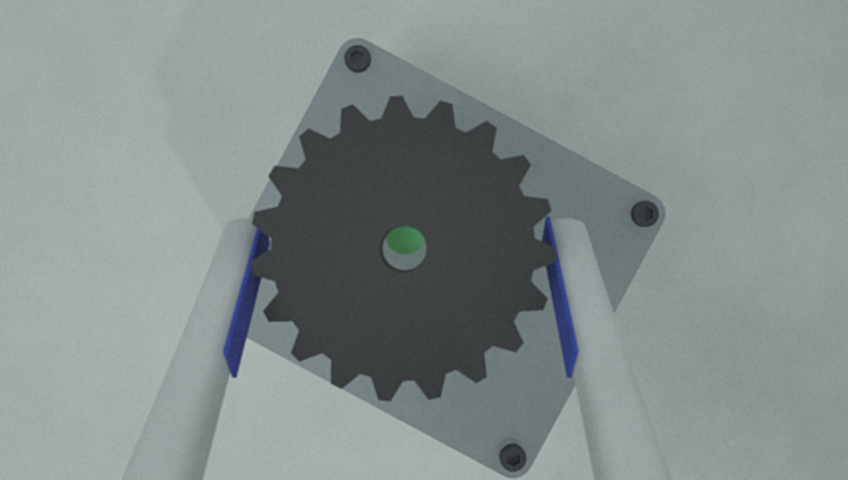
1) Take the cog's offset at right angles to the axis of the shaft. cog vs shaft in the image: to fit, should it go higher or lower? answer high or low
high
